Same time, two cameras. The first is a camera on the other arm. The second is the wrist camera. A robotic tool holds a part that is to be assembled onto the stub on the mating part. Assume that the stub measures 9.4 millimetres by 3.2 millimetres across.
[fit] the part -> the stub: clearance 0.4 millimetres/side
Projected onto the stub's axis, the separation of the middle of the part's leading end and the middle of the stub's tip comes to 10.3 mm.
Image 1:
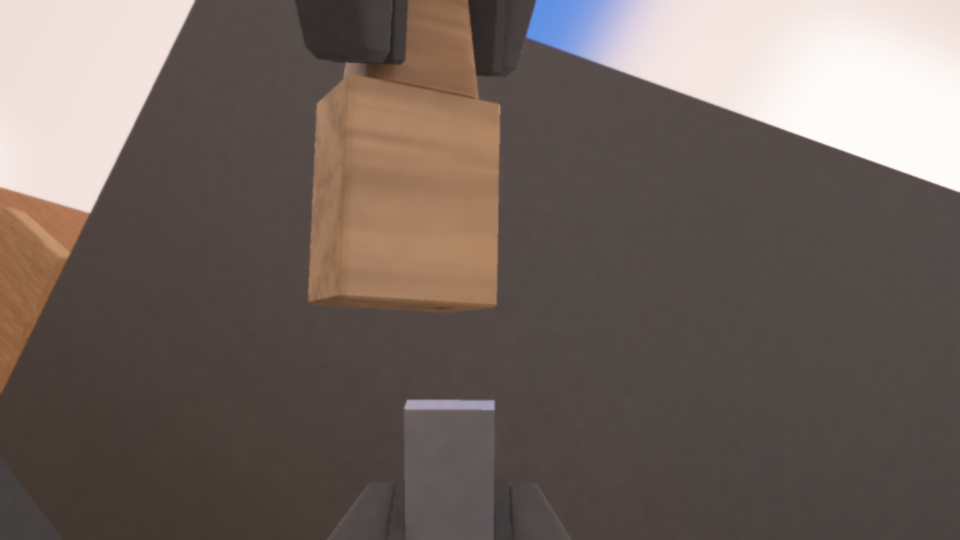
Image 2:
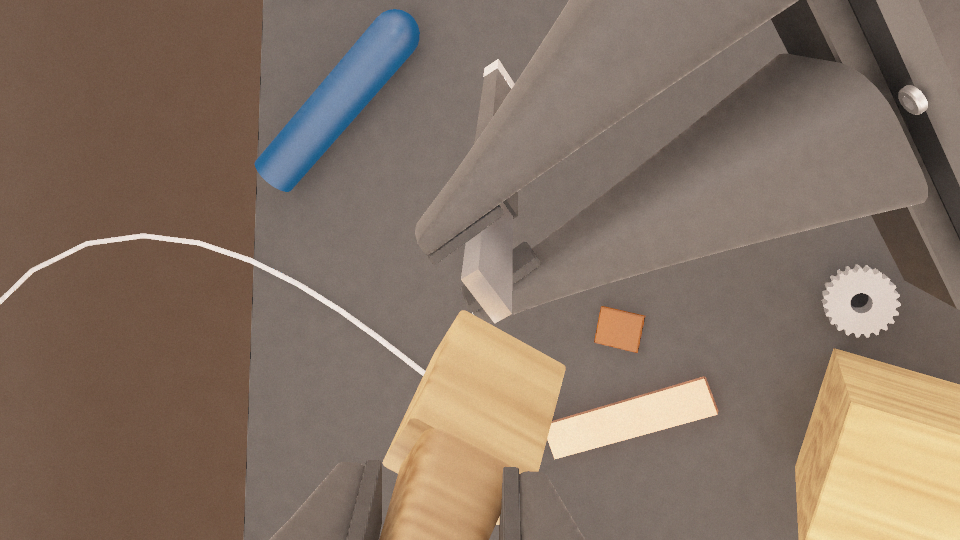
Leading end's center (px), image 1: (401, 306)
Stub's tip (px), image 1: (450, 404)
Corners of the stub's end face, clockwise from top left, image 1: (407, 399), (494, 400), (494, 409), (403, 409)
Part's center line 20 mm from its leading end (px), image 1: (407, 120)
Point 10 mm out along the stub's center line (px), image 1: (449, 311)
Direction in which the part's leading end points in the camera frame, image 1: [-0.02, 0.99, -0.12]
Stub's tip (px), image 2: (486, 296)
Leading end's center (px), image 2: (498, 360)
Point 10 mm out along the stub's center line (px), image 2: (484, 331)
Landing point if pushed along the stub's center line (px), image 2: (500, 322)
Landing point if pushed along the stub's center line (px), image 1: (403, 402)
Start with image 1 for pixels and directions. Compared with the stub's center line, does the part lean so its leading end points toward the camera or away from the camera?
Toward
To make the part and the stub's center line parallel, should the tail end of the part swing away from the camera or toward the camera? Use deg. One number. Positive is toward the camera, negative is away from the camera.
15
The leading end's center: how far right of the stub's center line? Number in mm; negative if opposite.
-5
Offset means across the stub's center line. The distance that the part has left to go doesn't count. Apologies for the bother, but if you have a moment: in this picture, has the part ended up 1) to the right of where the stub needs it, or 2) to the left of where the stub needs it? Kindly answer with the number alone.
2
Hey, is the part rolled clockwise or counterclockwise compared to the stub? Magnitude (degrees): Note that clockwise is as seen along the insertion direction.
29° counterclockwise
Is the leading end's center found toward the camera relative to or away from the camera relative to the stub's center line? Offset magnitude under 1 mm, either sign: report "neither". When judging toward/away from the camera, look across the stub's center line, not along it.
Away
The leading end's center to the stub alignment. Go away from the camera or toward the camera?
Toward
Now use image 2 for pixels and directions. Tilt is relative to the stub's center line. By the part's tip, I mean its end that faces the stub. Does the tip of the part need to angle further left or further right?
Further left
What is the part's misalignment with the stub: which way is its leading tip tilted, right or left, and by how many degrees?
Right, 12 degrees
